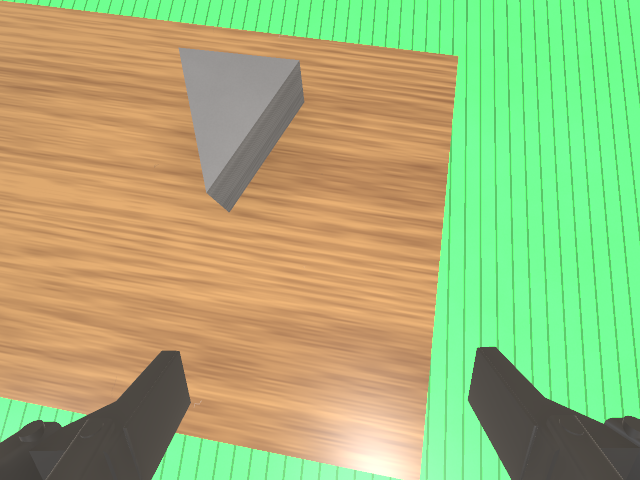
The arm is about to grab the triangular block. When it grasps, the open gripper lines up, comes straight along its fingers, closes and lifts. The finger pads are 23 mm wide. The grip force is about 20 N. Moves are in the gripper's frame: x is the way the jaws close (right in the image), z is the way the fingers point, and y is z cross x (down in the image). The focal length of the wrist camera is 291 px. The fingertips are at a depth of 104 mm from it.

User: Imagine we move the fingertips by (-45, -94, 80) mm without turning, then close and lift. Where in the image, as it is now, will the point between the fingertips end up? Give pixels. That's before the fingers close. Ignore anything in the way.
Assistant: (235, 113)

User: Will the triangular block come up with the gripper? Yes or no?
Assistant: Yes
